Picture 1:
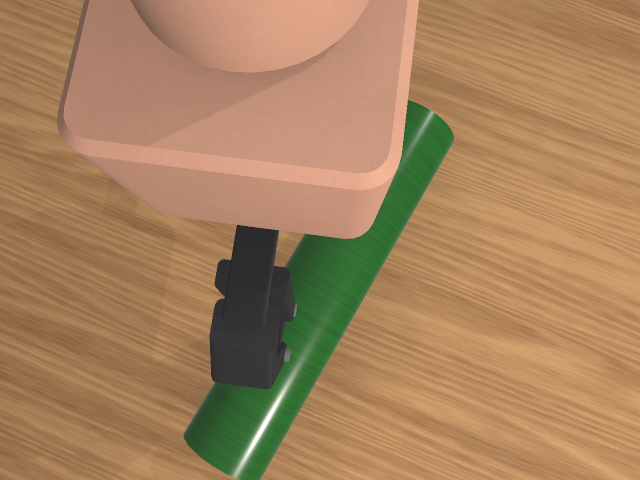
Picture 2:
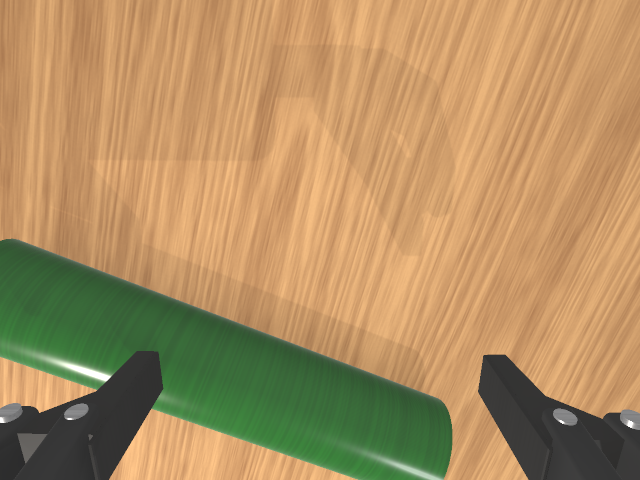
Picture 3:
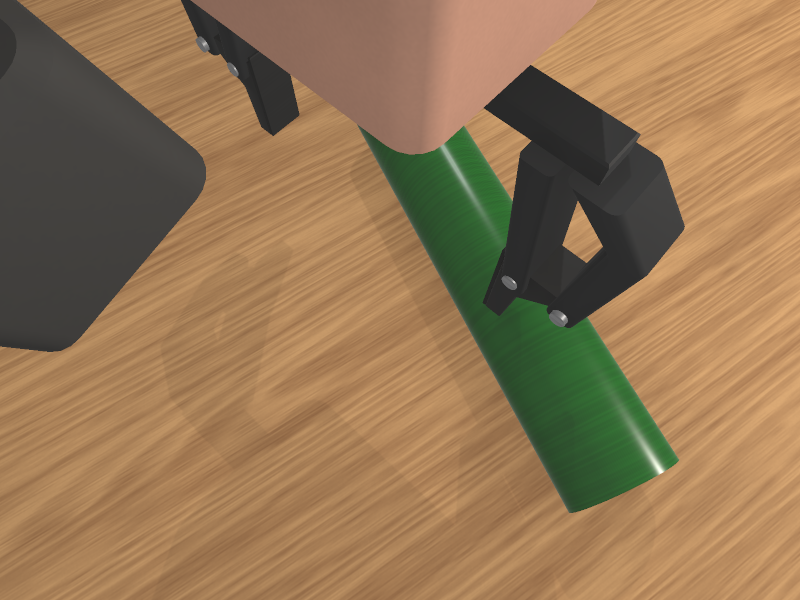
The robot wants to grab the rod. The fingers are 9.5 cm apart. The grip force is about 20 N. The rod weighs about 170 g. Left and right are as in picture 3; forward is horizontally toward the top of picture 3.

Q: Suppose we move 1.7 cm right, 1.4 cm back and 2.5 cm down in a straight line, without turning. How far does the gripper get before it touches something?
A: About 0.9 cm
